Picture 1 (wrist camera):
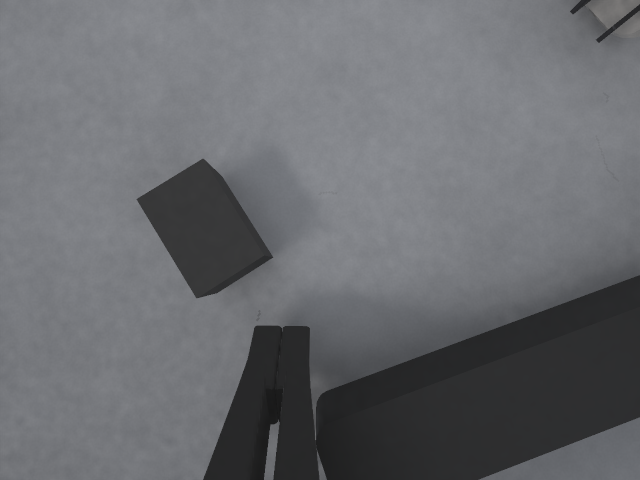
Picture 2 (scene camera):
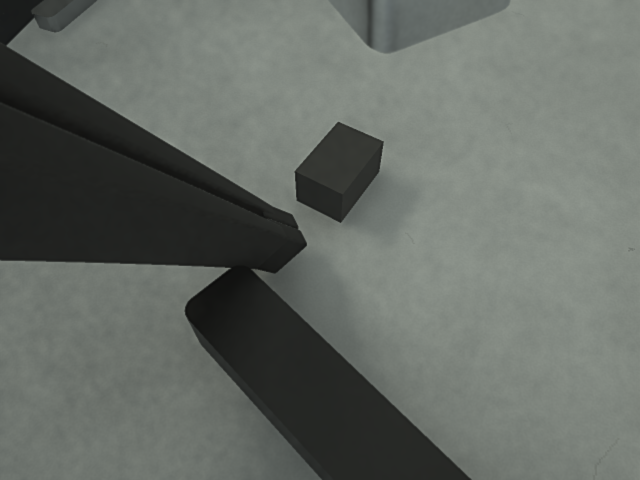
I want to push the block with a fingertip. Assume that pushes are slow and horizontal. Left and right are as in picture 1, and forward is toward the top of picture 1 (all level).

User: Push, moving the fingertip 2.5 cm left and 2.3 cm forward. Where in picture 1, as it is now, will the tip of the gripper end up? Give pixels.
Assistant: (204, 270)

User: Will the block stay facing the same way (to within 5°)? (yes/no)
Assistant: no
